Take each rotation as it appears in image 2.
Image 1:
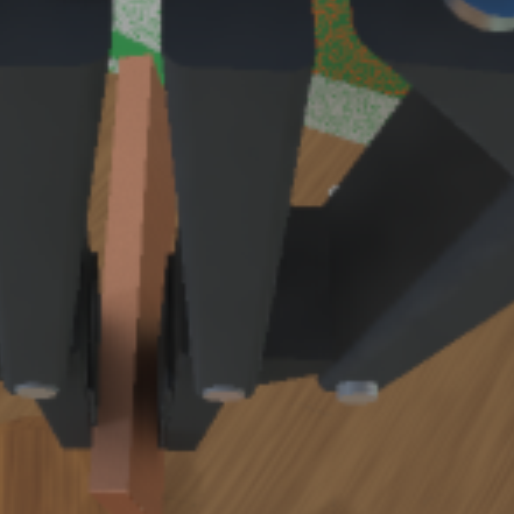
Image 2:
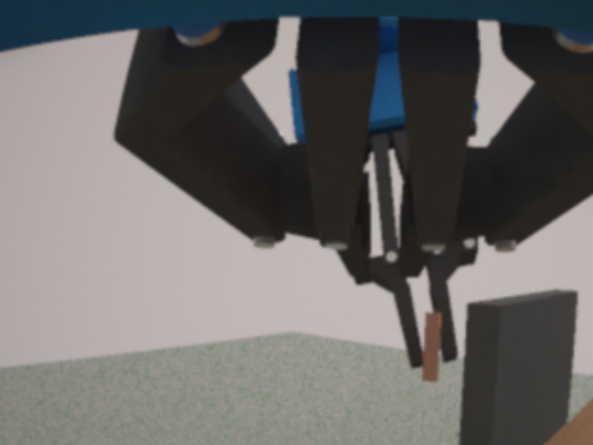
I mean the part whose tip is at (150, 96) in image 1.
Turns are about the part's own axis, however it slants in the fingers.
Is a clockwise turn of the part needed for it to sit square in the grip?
No
